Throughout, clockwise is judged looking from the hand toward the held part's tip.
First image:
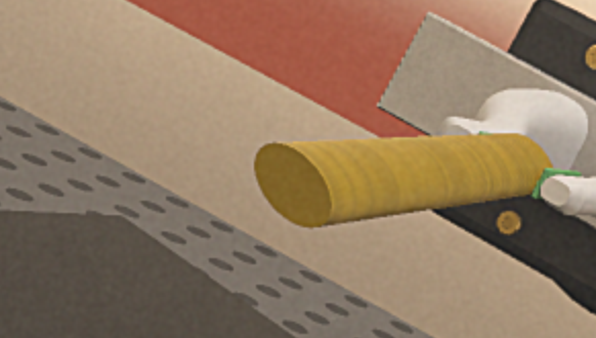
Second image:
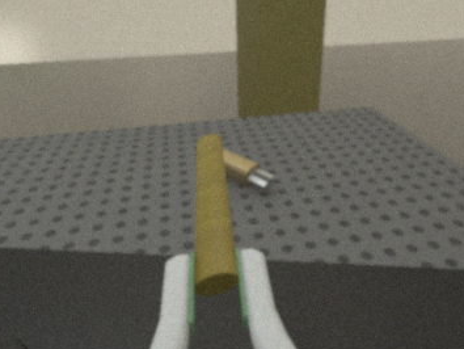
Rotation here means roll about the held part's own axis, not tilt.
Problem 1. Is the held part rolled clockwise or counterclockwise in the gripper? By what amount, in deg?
counterclockwise, 18 degrees

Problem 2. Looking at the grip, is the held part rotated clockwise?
no
